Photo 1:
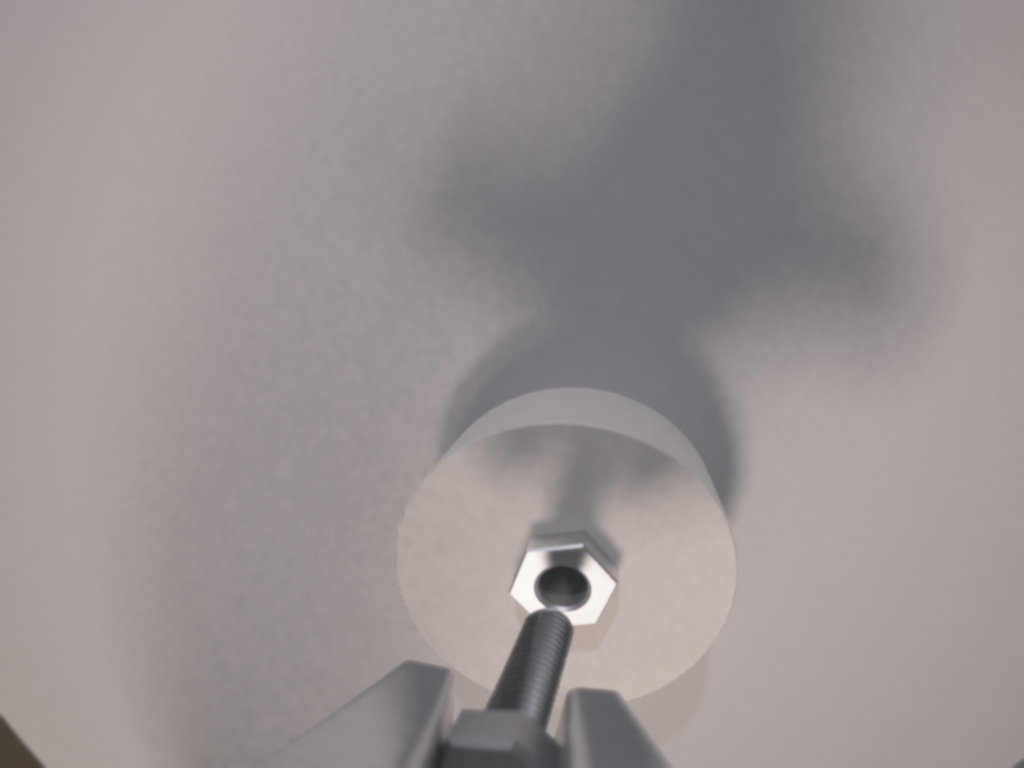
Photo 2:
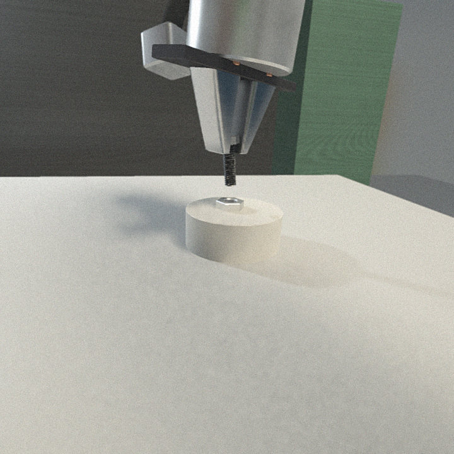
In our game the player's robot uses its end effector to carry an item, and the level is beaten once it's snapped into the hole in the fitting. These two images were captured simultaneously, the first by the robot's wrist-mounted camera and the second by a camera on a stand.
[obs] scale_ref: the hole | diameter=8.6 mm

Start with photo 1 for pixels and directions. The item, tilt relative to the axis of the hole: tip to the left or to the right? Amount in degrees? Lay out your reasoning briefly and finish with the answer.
Tip at [549, 627]
20 mm back along its center line: [518, 712]
If it were straight, that would be at [528, 722]
The difference has a component of 12.4 px to the left
At about 8.15 px/mm, that's 12.4 / 8.15 = 1.5 mm
Its tail end leans asin(1.5 / 20) = 4° that way, so its tip points to the right
=> Right, 4 degrees
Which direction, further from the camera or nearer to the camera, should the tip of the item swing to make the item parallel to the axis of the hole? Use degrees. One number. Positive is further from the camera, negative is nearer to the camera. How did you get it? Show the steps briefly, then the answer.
If it were straight, the item would be seen about 39° from end-on
It's seen about 35° from end-on
Its tail end leans 39 - 35 = 4° nearer to the camera, so its tip points further from the camera
=> -4
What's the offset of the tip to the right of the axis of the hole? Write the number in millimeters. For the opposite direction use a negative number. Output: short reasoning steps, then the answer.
Tip at [549, 627], hole at [562, 589]
Gap along the axis ≈ 10.5 mm
Pushed straight in, it lands at [556, 590]
Its miss has a component of 5.5 px to the left
Scale that way ≈ 5.89 px/mm
Offset = 5.5 / 5.89 = 0.9 mm
=> -0.9
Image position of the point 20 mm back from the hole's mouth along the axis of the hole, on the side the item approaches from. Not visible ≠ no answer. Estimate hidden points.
[547, 667]
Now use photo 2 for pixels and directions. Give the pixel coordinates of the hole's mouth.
[230, 200]
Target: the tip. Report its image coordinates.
[230, 185]
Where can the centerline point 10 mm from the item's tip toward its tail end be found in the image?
[229, 169]
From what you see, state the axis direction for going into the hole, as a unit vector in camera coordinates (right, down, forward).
[-0.04, 0.94, 0.34]
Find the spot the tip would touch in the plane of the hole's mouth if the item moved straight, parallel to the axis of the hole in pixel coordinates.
[229, 200]
